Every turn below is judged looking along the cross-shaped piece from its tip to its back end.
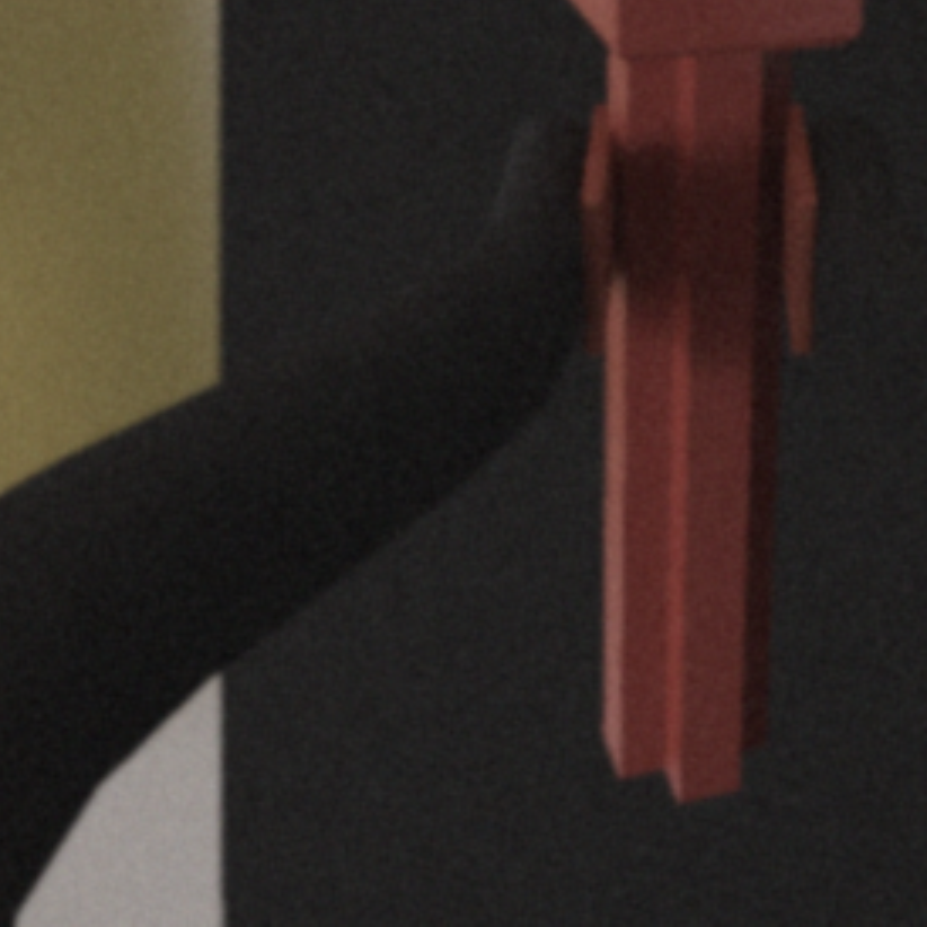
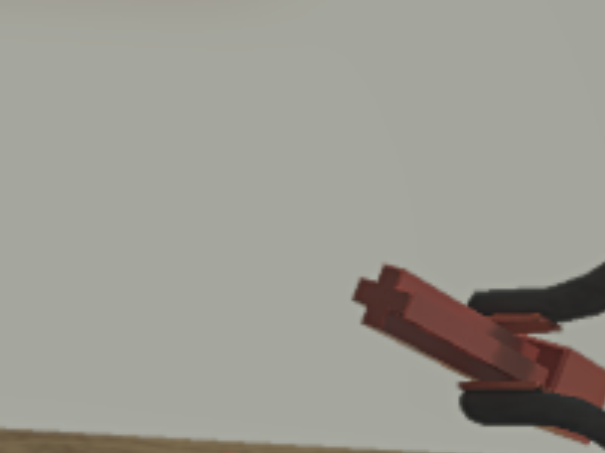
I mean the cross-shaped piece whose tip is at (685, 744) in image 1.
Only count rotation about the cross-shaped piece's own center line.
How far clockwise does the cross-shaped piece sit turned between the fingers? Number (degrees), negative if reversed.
+18
